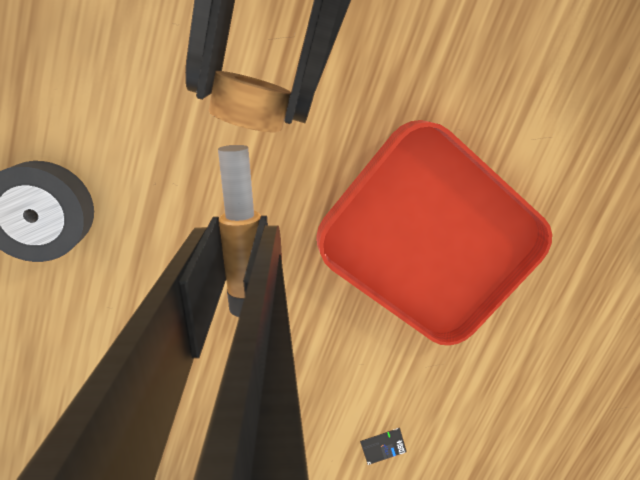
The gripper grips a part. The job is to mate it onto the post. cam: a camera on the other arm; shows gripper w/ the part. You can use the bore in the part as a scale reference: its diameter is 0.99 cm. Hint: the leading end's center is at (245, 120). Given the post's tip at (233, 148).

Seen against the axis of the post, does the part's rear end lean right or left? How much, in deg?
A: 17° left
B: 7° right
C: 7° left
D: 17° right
D

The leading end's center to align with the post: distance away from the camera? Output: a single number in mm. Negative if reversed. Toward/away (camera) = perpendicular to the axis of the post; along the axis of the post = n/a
2

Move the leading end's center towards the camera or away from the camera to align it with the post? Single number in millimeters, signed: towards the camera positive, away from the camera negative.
-2

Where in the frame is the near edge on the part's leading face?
(246, 128)

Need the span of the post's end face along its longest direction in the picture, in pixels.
31 px

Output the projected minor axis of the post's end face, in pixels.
7 px

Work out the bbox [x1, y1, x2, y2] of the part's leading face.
[208, 109, 281, 132]

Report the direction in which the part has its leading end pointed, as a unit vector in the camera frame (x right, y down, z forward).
[-0.27, 0.89, 0.38]
